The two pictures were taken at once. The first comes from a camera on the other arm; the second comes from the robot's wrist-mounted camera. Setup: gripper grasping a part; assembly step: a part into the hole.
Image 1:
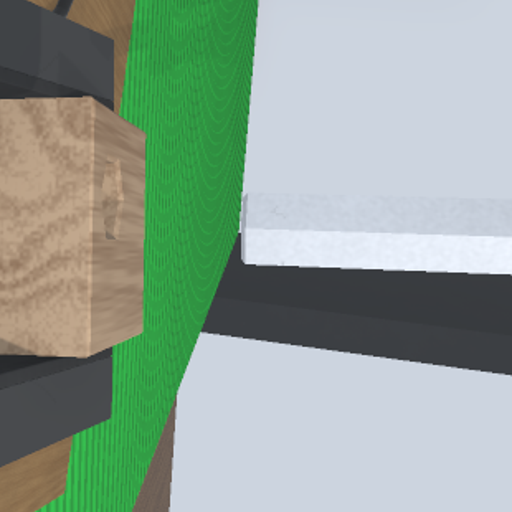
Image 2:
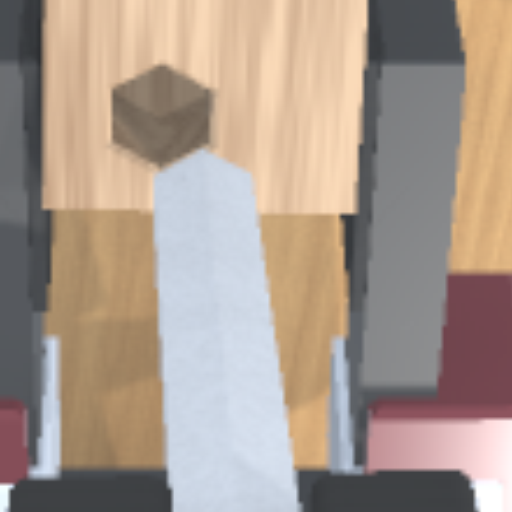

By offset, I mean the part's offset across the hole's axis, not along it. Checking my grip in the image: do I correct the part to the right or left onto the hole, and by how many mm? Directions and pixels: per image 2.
Left, 3.6 mm
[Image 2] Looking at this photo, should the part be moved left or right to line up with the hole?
It should be moved left.
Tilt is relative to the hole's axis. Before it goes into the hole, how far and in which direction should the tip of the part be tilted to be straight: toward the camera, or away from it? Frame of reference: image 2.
2.0° toward the camera
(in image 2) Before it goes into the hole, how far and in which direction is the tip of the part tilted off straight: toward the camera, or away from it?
2.0° away from the camera
